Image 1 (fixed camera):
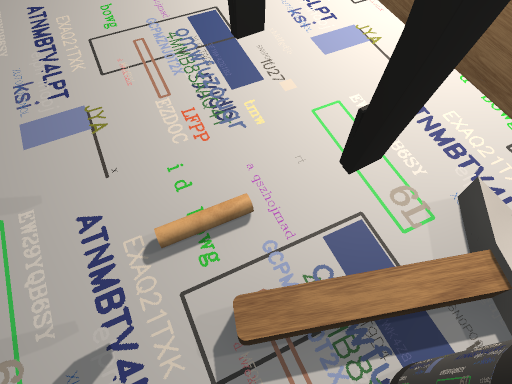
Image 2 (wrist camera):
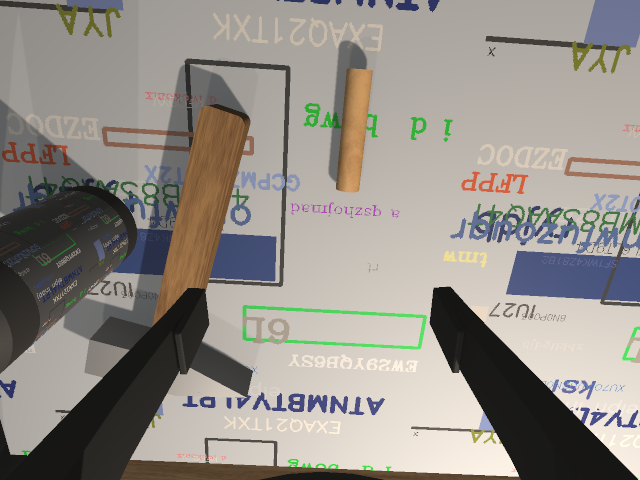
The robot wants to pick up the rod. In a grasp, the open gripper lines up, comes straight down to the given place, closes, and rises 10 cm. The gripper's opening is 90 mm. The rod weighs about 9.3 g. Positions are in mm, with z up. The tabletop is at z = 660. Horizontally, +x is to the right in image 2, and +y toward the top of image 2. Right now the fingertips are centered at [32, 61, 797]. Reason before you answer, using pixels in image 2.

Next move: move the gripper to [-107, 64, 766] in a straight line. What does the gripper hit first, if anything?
Path of the gripper's tip: [319, 305] to [24, 268]
Height above the table: 137 mm to 106 mm
After 84 mm, a finger hits the bottle at [1, 312].
Answer: The bottle
